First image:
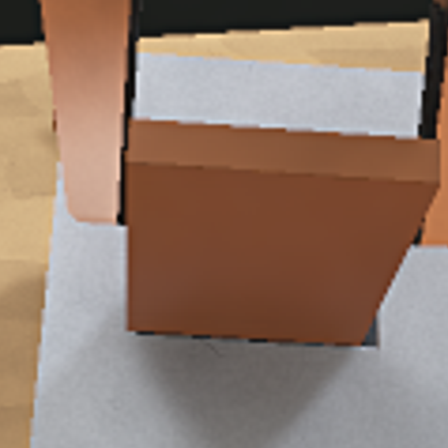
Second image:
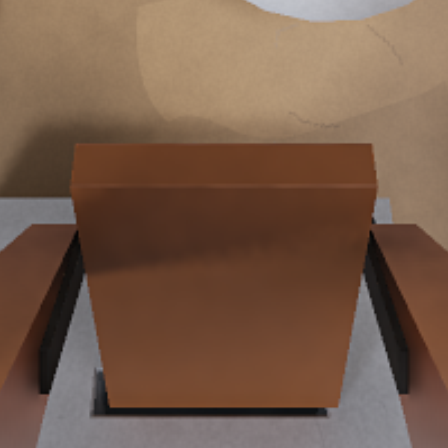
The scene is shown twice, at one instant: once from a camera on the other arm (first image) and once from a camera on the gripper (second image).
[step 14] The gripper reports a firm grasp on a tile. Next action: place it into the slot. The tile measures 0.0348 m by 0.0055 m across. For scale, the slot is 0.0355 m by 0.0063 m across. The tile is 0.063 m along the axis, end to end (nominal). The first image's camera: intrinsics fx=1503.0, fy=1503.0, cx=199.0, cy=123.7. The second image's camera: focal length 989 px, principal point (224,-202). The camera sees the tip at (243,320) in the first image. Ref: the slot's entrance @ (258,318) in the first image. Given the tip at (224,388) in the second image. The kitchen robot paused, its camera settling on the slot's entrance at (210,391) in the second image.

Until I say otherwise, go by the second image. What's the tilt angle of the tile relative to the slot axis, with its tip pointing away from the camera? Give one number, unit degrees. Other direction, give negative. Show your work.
If it were straight, the tile would be seen about 21° from end-on
It's seen about 21° from end-on
Its tail end leans 21 - 21 = 0°
=> 0
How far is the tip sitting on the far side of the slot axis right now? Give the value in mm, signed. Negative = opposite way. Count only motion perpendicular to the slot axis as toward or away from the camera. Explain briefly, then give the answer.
The second image: tip at (224,388), slot at (210,391)
The first image: tip at (243,320), slot at (258,318)
Let g be the gap along the axis, d the offset away from the second image's camera, and s the offset to the right in the second image
s ≈ 2.1 mm
In the second image it looks 0.4 mm out along the axis: 0.35 g + 0.94 d - 0.02 s = 0.4
In the first image it looks -0.8 mm out along the axis: 0.31 g - 0.93 d - 0.22 s = -0.8
Solving: g = 0.2 mm, d = 0.4 mm
=> 0.4
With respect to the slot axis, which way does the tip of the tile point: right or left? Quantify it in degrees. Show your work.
Tip at (224,388)
50 mm back along its center line: (224,221)
If it were straight, that would be at (224,221)
The difference has a component of 0.0 px right
At about 8.14 px/mm, that's 0.0 / 8.14 = 0.0 mm
Its tail end leans asin(0.0 / 50) = 0° that way
=> 0°
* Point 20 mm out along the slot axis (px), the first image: (270,274)
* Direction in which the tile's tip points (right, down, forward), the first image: [-0.05, 0.42, 0.91]
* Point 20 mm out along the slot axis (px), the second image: (208,334)
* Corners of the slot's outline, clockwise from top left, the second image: (96,369), (323,369), (327,414), (92,414)
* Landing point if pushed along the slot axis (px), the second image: (224,388)
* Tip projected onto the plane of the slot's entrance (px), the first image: (243,320)
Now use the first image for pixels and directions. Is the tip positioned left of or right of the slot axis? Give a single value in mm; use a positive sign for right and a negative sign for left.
-2.0
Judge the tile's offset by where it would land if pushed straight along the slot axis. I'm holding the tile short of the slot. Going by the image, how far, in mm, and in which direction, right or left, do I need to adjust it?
2.0 mm, right
